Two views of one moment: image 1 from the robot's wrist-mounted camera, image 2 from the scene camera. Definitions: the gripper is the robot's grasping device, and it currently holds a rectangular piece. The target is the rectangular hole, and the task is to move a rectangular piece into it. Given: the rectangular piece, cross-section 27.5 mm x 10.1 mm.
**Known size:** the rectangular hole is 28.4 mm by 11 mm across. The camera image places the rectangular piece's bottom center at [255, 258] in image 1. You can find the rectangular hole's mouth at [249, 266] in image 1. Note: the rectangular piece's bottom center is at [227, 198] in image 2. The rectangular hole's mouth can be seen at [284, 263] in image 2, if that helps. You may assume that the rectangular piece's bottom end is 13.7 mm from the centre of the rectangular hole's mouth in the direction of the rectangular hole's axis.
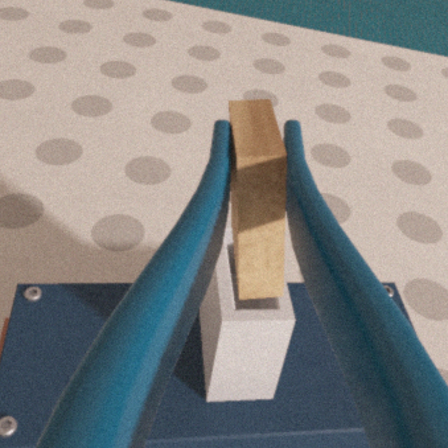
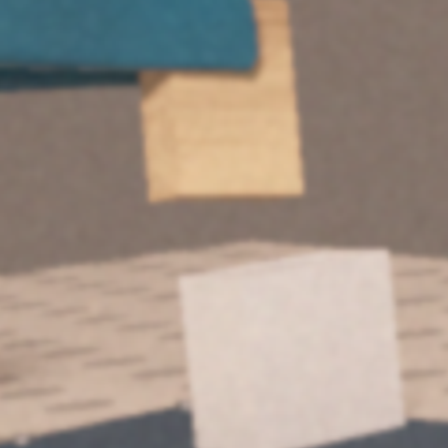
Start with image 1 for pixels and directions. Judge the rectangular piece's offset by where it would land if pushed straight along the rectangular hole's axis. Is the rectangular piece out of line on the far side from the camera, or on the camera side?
On the camera side, 10.6 mm.
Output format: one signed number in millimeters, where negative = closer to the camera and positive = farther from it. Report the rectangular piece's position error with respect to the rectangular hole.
-10.6
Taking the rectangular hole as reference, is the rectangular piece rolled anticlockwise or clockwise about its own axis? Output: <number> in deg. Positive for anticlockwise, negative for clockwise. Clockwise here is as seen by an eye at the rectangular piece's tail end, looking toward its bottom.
-3
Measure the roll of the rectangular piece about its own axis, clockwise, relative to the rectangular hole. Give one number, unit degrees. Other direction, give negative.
3
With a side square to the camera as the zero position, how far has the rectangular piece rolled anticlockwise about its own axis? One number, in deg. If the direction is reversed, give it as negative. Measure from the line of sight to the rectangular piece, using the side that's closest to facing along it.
6
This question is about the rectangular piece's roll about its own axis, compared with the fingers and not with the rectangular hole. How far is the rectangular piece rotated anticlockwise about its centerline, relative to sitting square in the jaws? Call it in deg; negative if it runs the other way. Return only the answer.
6
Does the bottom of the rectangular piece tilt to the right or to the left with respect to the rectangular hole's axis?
Right
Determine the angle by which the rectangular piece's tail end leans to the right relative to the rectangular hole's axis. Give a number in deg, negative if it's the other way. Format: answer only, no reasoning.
-10
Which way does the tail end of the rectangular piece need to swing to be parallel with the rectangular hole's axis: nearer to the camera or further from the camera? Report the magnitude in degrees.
5° nearer
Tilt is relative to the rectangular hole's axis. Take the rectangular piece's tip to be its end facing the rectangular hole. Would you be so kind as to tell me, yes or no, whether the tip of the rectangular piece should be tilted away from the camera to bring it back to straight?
Yes
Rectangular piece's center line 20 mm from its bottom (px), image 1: [255, 190]
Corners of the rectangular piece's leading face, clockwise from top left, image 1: [231, 226], [269, 224], [283, 296], [239, 299]
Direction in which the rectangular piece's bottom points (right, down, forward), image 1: [0.00, 0.90, 0.43]
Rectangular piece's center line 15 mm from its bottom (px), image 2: [220, 118]
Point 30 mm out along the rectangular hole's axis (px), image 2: [268, 104]
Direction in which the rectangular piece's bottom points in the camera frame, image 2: [0.08, 1.00, -0.04]
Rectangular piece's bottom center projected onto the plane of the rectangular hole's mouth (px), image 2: [234, 271]
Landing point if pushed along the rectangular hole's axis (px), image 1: [247, 296]
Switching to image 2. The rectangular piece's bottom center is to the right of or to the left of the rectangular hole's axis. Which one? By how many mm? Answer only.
9.4 mm left
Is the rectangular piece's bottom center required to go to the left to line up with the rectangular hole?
No
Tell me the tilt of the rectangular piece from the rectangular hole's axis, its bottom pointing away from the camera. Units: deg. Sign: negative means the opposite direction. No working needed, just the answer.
-11
